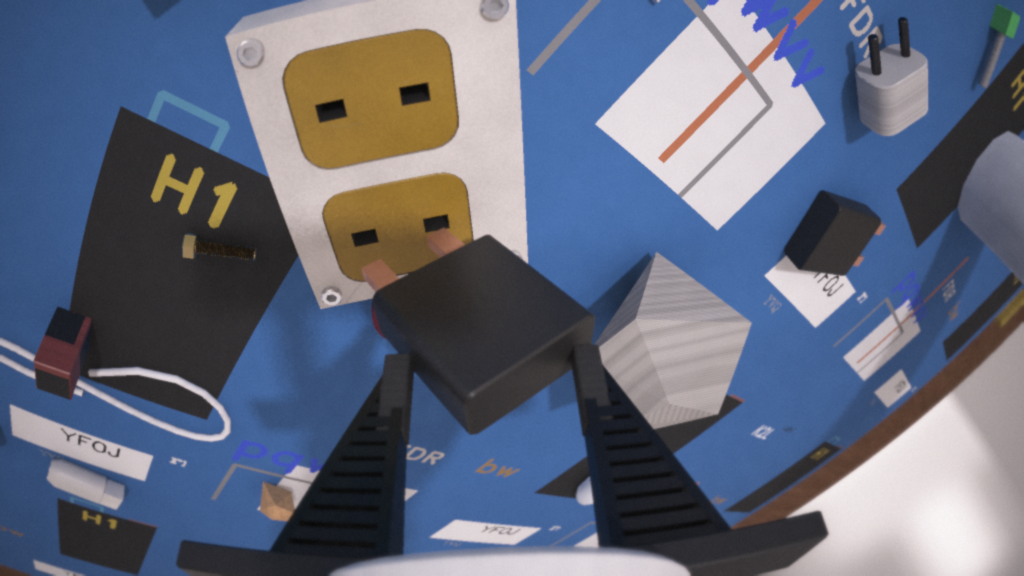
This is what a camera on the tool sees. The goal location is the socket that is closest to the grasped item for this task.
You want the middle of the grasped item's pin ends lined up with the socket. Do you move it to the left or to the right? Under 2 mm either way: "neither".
neither
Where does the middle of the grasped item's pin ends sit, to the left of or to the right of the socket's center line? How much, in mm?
0.3 mm right
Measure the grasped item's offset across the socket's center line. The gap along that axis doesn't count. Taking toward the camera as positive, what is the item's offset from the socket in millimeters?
-2.5 mm
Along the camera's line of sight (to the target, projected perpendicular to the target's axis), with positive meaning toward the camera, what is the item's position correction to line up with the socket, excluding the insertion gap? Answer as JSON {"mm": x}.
{"mm": 2.5}
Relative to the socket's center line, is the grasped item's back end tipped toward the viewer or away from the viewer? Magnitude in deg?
1° toward
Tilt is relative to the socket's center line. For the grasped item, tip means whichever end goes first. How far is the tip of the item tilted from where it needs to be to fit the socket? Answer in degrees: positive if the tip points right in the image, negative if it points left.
-26°
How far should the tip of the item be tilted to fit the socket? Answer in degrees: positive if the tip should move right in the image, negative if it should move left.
+26°
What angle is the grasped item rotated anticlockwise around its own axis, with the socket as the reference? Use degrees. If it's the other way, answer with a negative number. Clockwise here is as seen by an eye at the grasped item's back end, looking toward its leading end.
-2
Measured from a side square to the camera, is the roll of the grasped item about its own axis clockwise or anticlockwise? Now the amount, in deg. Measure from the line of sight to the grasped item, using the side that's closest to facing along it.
27° clockwise
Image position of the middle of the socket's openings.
[400, 230]
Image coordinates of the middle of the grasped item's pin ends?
[403, 251]
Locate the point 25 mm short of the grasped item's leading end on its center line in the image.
[452, 297]
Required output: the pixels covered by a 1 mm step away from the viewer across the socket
2.7
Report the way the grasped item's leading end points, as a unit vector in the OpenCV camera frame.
[-0.63, -0.53, 0.57]
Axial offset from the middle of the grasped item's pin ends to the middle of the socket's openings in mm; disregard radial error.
7.1 mm
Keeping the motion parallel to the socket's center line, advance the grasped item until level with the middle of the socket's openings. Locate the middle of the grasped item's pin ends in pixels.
[402, 237]
